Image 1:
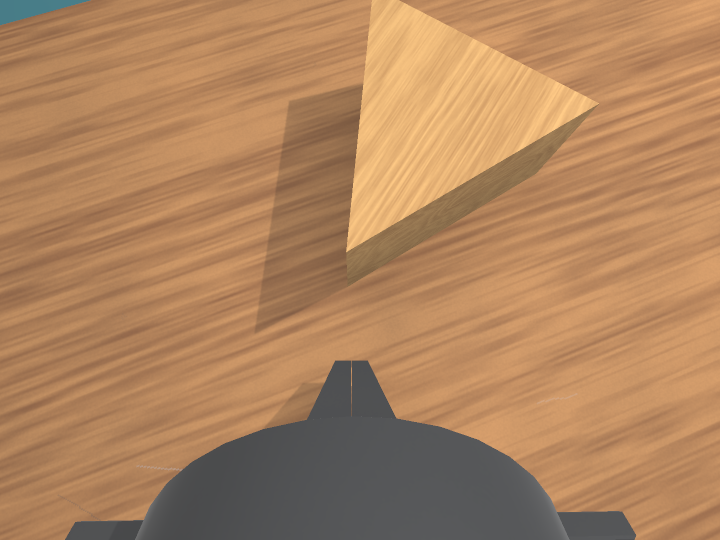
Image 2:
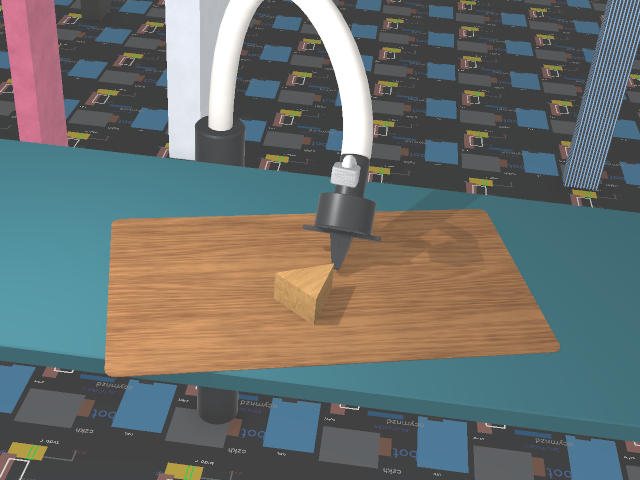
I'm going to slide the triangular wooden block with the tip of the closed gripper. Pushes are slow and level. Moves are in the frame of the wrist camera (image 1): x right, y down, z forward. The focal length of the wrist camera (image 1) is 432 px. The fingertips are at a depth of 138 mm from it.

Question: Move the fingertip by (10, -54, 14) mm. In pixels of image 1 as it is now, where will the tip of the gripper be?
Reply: (381, 215)

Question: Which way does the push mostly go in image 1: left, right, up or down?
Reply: up

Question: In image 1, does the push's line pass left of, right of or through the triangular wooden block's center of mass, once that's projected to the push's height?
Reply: Left of it

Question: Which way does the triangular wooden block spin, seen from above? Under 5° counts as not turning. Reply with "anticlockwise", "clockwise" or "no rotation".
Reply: clockwise
